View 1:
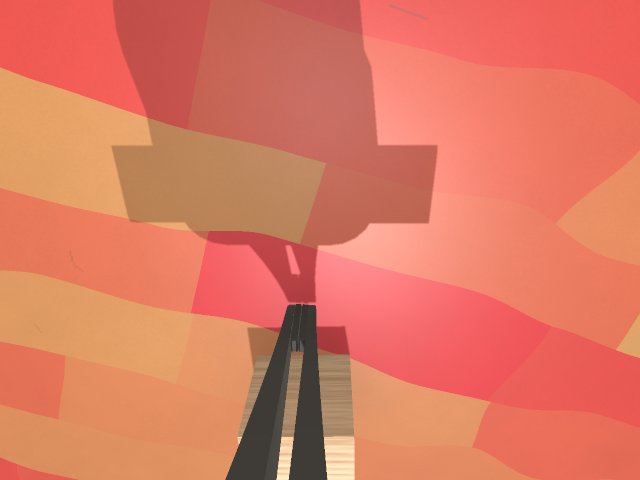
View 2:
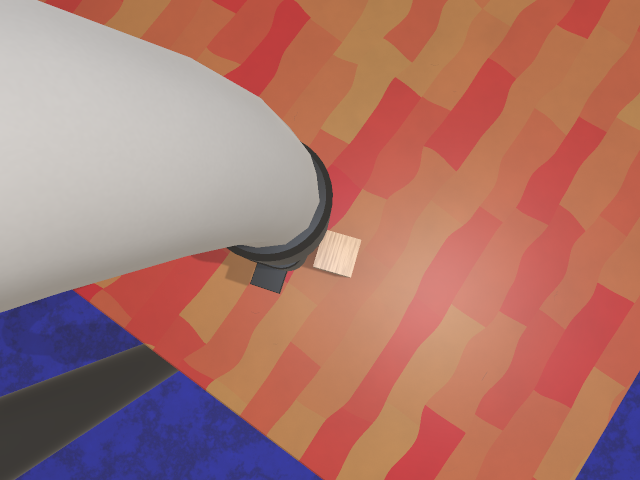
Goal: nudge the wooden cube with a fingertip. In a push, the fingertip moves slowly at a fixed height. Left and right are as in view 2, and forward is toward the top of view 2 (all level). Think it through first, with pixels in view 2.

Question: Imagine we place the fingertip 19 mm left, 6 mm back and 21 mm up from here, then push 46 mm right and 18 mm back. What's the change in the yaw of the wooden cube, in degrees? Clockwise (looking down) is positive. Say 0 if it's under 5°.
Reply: Center of mass: [336, 254]
Path: [273, 246] to [323, 265]
Looking along the push, its line passes 14 mm right of the center of mass.
Pushing on the right turns it counterclockwise.
Answer: -17
